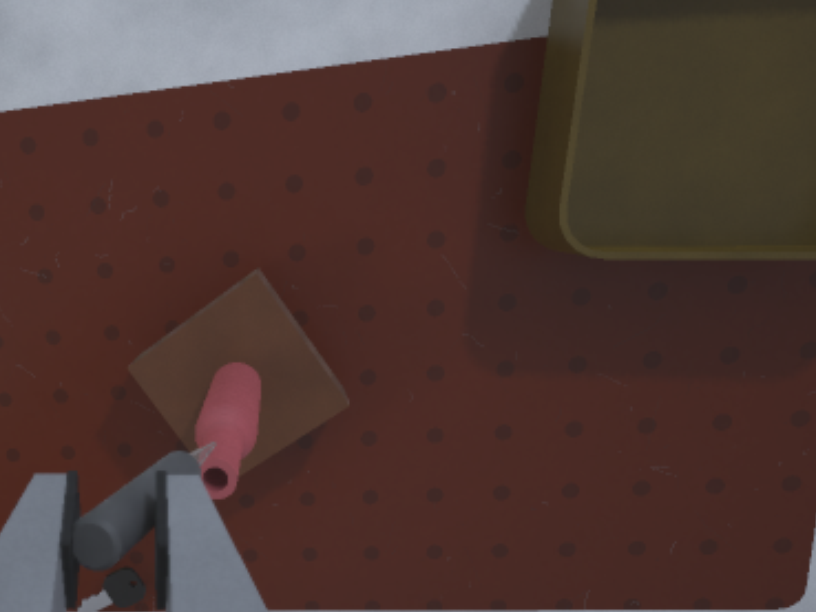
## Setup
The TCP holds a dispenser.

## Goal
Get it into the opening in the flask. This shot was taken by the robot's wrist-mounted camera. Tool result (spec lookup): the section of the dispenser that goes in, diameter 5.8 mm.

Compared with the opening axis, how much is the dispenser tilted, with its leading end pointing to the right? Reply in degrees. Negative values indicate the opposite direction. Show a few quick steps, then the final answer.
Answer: Leading end at [214, 443]
50 mm back along its center line: [152, 495]
If it were straight, that would be at [195, 514]
The difference has a component of 46.5 px to the left
At about 4.86 px/mm, that's 46.5 / 4.86 = 9.6 mm
Its rear end leans asin(9.6 / 50) = 11° that way, so its leading end points to the right
Answer: 11
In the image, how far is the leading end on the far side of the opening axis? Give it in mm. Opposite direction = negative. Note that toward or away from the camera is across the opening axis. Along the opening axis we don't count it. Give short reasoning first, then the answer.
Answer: Leading end at [214, 443], opening at [215, 479]
Gap along the axis ≈ 11.9 mm
Pushed straight in, it lands at [217, 431]
Its miss has a component of 47.4 px nearer to the camera
Scale that way ≈ 3.37 px/mm
Offset = 47.4 / 3.37 = 14.1 mm
Answer: -14.1
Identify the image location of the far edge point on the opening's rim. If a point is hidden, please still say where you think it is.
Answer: [212, 491]
